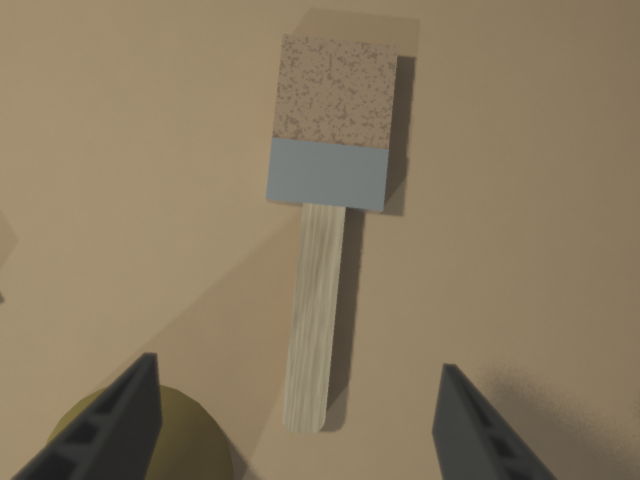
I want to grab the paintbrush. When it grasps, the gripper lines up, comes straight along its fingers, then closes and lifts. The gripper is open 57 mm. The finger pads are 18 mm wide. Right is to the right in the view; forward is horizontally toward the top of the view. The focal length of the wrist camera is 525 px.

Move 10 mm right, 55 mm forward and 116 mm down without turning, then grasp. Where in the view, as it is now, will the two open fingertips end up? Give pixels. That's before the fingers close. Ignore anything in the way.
(259, 194) and (391, 200)

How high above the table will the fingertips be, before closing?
6 mm

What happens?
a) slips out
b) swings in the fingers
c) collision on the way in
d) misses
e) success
e

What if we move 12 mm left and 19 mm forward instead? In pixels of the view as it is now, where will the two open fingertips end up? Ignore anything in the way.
(103, 294) and (379, 305)

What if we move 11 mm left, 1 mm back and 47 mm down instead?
(165, 354) and (359, 361)

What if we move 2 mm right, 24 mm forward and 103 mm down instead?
(235, 266) and (376, 272)
